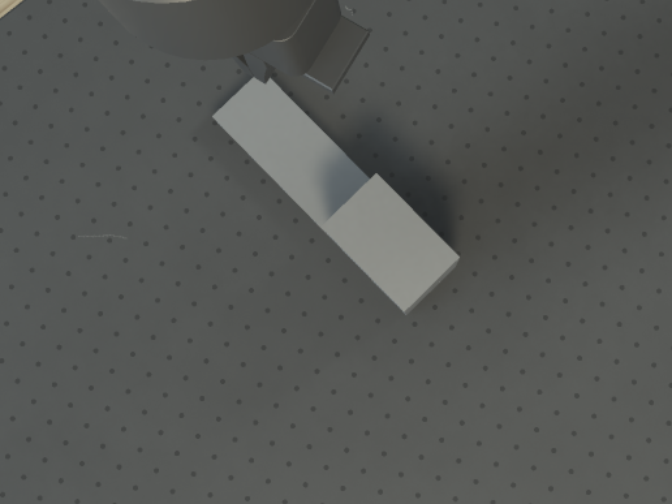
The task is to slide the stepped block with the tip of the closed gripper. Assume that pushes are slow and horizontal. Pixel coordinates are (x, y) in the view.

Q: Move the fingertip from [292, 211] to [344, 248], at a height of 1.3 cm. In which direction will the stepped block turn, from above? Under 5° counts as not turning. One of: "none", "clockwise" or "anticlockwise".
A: anticlockwise

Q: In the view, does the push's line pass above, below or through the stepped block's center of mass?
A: Below it

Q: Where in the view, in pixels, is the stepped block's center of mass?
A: [372, 228]
